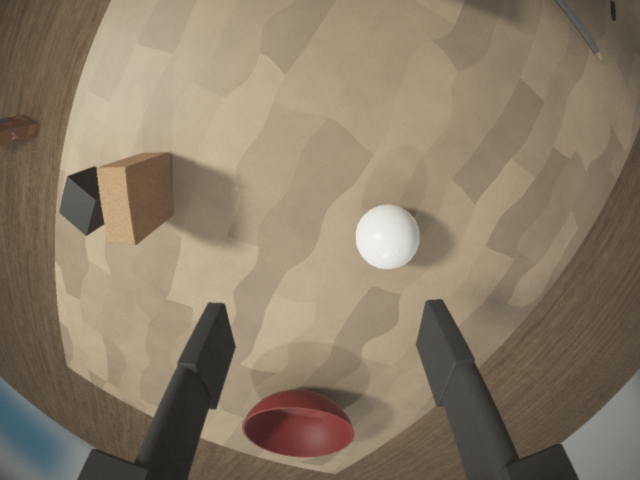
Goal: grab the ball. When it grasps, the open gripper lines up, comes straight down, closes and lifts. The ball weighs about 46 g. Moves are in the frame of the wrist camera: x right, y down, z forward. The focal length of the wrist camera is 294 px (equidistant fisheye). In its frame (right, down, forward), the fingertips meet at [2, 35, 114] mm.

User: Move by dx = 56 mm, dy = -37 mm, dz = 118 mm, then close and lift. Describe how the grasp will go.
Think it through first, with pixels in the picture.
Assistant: Open fingertips: [343, 238] and [436, 237]
Their height above the table: 30 mm
Way in: clear.
The fingers overlap it by 22 mm from their tips.
Width at the pads: 51 mm
Once gripped, the pads press on it about 10° from head-on.
Weight: about 46 g
Center of mass: [387, 236], 1 mm horizontally from the middle of where it's gripped
The pads can hold that.
Answer: It's held firmly, and lifts cleanly.

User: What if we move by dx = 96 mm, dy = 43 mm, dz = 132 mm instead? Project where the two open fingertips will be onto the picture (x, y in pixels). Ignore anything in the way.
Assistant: [386, 329] and [465, 322]

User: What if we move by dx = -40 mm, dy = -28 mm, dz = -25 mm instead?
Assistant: [112, 260] and [324, 261]
